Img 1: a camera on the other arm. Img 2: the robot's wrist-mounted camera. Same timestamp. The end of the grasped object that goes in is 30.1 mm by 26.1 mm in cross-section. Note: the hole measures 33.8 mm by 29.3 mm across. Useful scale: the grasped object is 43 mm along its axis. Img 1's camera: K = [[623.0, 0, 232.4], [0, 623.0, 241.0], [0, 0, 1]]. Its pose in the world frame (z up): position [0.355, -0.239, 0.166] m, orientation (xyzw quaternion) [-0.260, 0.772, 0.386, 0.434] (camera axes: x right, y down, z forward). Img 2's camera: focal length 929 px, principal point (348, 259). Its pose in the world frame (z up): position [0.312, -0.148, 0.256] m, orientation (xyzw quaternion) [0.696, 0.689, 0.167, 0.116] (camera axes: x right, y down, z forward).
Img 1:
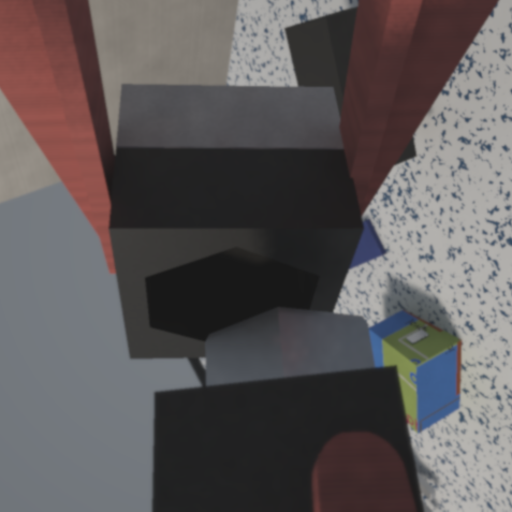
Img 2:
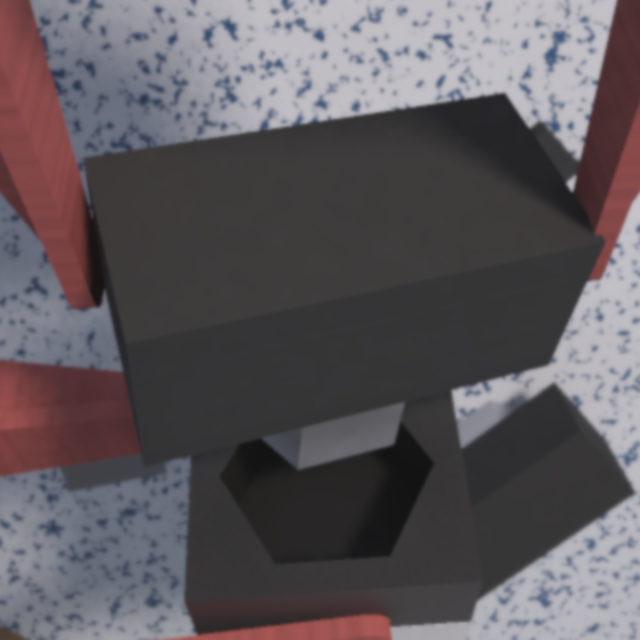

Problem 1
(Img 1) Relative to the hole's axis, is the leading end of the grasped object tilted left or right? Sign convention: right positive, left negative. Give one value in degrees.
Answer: 1
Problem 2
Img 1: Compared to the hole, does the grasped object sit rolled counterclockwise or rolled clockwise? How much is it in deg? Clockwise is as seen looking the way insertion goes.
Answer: Counterclockwise, 15°
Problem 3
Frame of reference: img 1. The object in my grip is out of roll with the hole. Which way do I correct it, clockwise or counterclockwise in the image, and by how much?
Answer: Clockwise, by 15°.
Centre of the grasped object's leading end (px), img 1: (289, 341)
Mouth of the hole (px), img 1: (230, 303)
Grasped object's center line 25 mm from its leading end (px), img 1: (305, 498)
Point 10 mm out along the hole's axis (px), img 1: (233, 354)
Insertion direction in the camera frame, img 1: [-0.05, -0.80, 0.60]
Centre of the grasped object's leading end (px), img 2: (318, 389)
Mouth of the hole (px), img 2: (327, 469)
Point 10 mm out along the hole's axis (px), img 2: (326, 438)
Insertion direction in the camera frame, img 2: [0.00, 0.64, 0.77]
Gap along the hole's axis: 8.1 mm
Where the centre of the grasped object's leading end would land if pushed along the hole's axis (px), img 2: (320, 415)
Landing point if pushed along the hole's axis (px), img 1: (285, 300)
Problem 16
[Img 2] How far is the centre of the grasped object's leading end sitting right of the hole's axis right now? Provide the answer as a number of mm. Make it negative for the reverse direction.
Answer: -0.8
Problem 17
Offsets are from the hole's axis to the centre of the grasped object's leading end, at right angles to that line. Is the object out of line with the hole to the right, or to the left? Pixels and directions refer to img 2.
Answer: left
